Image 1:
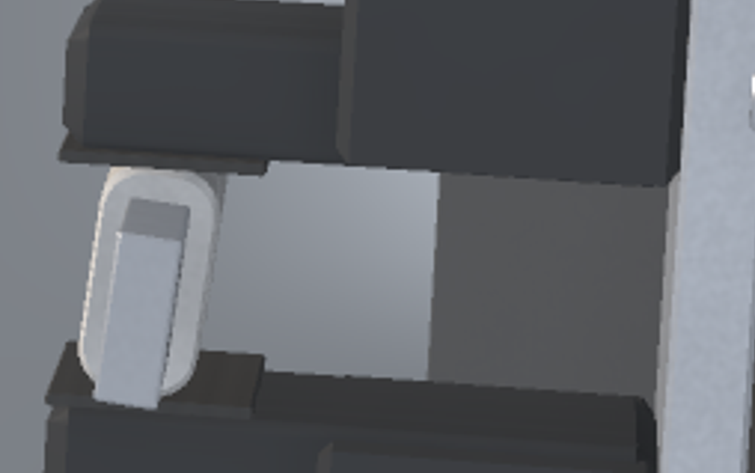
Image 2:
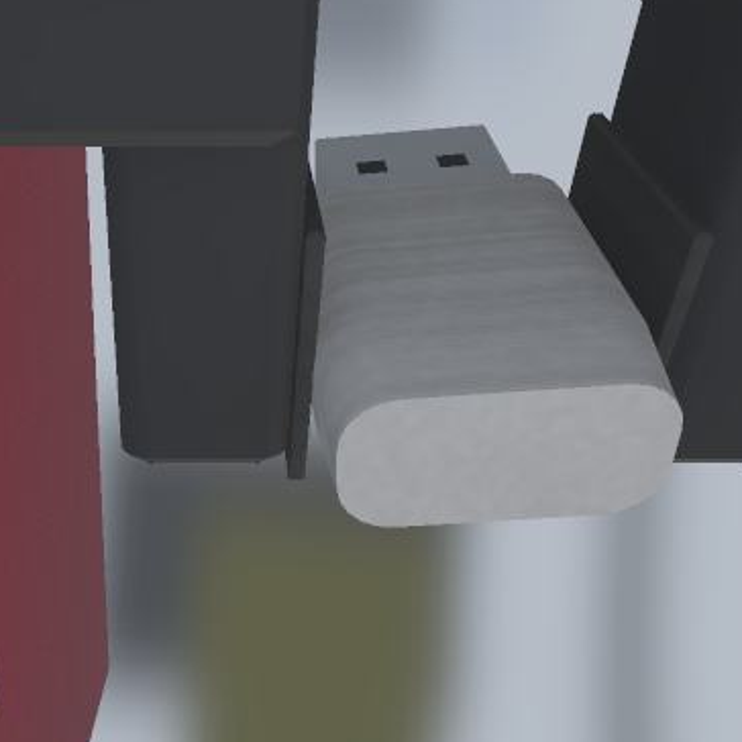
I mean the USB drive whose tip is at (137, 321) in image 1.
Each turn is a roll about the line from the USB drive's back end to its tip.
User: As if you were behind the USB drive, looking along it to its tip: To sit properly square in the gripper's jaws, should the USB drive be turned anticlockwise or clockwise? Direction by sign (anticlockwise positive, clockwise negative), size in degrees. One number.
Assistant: -5
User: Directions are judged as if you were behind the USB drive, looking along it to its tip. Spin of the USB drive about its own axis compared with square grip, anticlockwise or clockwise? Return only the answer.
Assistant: Anticlockwise
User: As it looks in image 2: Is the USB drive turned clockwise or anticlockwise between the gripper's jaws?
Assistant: Anticlockwise
